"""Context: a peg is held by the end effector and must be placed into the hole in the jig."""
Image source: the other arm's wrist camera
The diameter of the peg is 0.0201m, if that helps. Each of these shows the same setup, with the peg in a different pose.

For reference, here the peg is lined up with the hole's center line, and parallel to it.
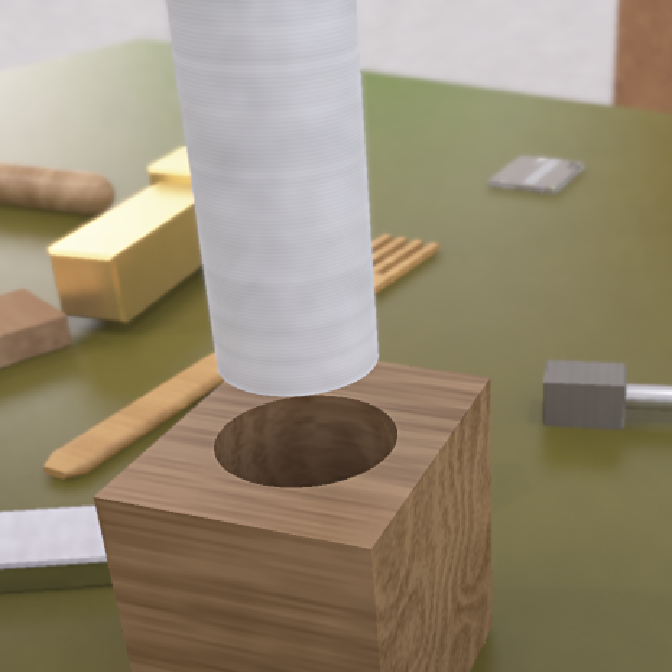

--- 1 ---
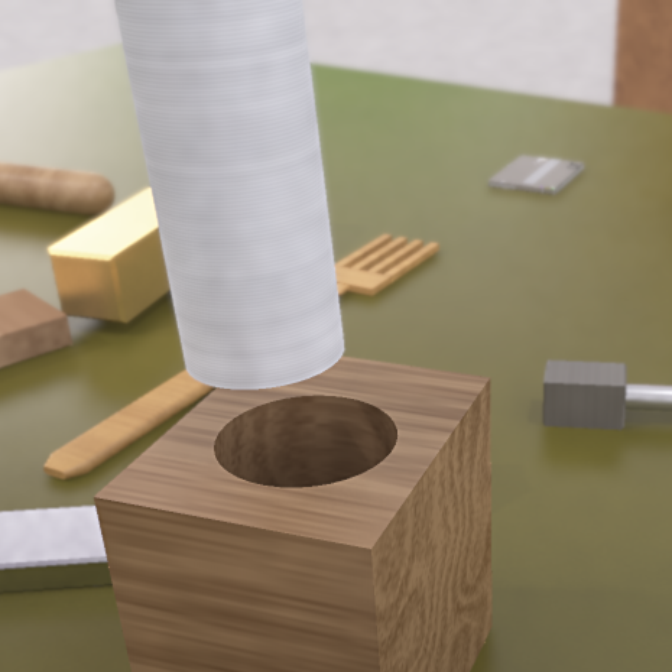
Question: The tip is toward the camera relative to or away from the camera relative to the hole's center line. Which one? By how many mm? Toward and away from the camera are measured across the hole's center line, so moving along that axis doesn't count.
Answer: away, 3.1 mm
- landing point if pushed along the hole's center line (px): (274, 430)
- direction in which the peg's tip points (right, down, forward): [0.03, 0.87, 0.49]
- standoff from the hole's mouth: 11.3 mm

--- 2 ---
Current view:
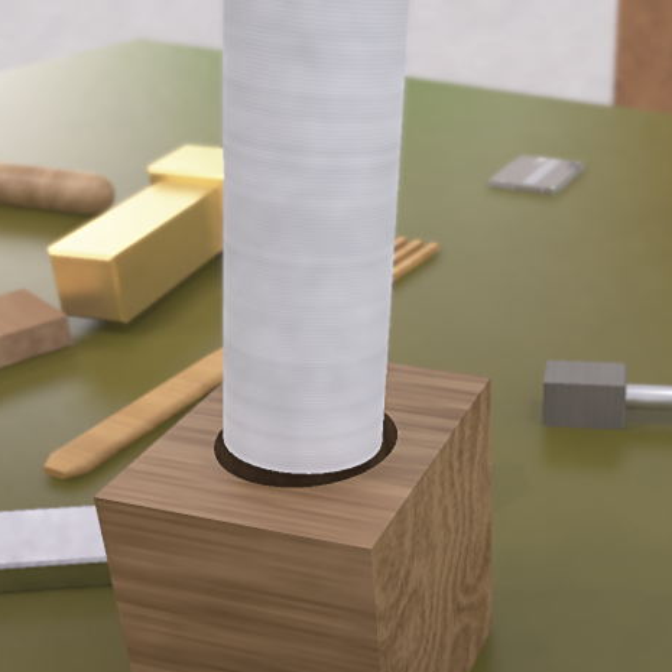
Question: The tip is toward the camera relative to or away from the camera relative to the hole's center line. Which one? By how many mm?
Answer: toward, 2.3 mm
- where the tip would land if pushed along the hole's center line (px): (304, 447)
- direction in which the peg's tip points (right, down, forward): [-0.11, 0.90, 0.42]
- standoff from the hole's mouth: 1.5 mm

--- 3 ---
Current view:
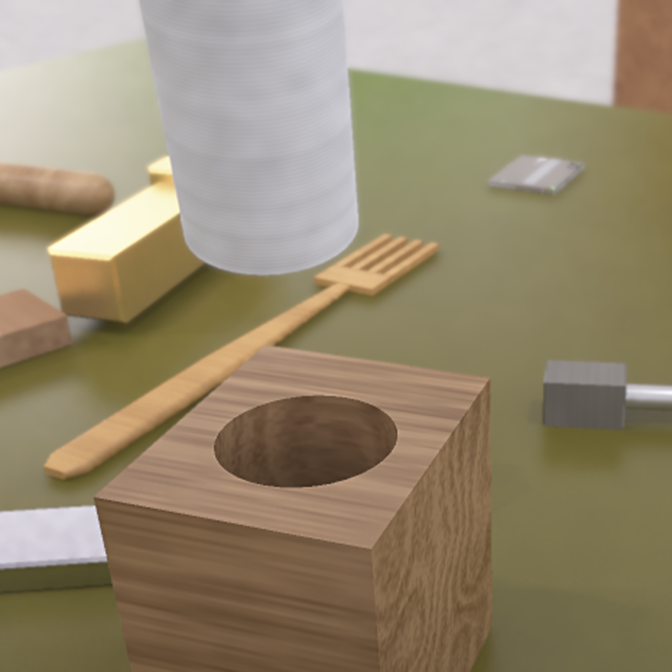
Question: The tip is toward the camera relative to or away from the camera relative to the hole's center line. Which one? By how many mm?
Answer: toward, 1.8 mm
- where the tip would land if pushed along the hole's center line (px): (295, 446)
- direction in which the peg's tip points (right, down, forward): [-0.04, 0.73, 0.69]
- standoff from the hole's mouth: 30.2 mm

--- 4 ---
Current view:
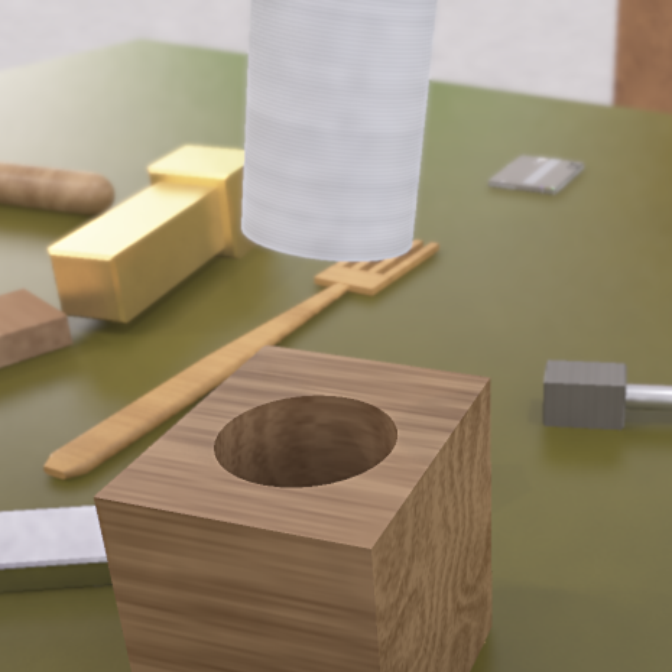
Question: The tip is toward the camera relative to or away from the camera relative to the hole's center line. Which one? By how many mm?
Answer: toward, 1.1 mm
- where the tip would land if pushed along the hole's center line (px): (344, 439)
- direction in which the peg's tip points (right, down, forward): [-0.14, 0.90, 0.42]
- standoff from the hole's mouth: 28.3 mm
